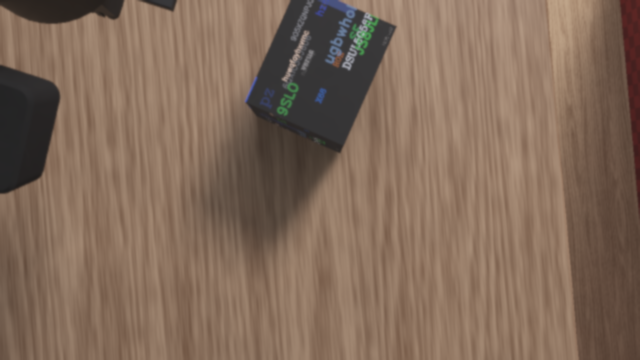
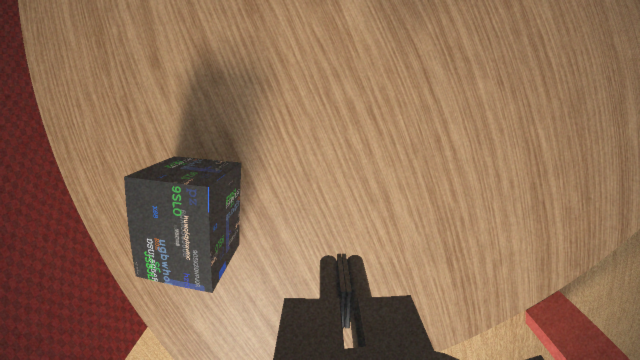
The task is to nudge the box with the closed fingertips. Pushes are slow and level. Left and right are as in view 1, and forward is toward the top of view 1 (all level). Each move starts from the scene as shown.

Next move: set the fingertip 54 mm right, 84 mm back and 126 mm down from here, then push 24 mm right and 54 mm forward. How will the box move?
It slides, and turns clockwise by about 10° (seen from above).

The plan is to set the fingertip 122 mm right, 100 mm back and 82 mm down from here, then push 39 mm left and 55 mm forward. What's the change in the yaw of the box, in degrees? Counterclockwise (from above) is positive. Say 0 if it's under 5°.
-17

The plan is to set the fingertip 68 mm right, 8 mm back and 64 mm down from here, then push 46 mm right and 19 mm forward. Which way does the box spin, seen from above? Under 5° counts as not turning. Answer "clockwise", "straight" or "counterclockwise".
clockwise

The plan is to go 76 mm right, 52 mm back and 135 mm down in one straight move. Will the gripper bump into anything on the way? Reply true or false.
true

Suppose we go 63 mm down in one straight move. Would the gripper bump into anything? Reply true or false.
false

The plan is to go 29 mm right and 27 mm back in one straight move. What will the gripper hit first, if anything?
Nothing

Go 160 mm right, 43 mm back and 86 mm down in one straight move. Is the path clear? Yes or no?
No

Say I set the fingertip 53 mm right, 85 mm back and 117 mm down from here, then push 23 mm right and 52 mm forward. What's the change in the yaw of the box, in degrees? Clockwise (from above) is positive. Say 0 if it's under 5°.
11

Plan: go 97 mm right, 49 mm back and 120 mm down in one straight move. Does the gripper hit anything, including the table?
Yes.

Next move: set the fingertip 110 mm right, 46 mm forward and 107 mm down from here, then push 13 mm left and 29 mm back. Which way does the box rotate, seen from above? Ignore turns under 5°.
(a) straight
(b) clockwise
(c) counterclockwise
c

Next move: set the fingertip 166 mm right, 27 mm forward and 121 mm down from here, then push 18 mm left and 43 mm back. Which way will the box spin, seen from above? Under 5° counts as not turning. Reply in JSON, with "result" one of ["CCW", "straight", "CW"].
{"result": "CW"}
